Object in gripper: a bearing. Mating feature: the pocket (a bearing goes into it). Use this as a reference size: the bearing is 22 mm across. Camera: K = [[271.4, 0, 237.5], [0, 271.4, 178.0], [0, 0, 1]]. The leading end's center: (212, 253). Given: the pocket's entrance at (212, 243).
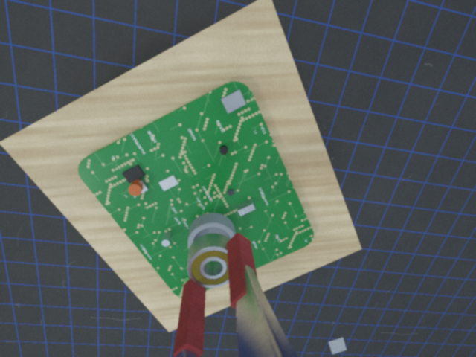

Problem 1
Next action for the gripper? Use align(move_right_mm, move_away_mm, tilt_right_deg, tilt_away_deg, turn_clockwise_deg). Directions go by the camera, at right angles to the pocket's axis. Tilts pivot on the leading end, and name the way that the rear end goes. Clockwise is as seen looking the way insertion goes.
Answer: align(-0.1, 15.5, -2, 0, 0)
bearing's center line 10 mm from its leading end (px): (213, 268)
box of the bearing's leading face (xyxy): [188, 233, 236, 272]
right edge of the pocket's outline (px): (231, 243)
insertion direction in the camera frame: [-0.09, -0.39, 0.92]
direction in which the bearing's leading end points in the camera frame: [-0.11, -0.38, 0.92]
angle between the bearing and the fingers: 2°
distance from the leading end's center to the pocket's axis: 15 mm
